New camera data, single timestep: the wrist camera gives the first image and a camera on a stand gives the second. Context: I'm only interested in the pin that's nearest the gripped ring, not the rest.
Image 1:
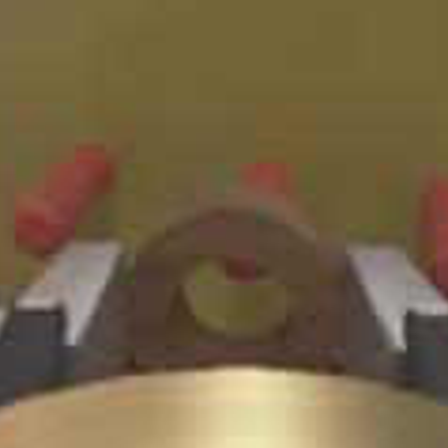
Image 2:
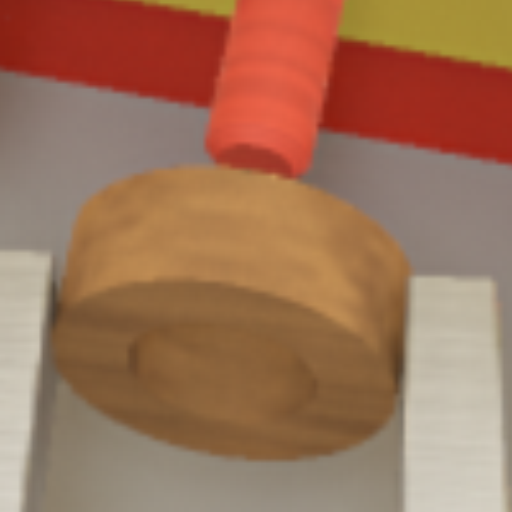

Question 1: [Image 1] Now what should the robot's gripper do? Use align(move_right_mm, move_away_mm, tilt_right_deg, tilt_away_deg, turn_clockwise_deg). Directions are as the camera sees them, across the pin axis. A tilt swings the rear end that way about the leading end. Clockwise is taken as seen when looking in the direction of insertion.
align(-0.9, -0.8, -2, 1, 0)
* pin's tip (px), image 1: [243, 255]
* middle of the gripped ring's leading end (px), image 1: [239, 284]
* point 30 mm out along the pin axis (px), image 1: [217, 331]
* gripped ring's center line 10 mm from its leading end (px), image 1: [233, 309]
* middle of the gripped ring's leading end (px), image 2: [242, 259]
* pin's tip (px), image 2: [254, 165]
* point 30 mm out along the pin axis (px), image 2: [196, 433]
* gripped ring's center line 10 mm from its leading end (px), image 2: [226, 348]
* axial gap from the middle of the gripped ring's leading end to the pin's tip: 10.1 mm
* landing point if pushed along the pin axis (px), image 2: [260, 171]
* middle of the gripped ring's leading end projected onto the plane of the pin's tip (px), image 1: [247, 261]
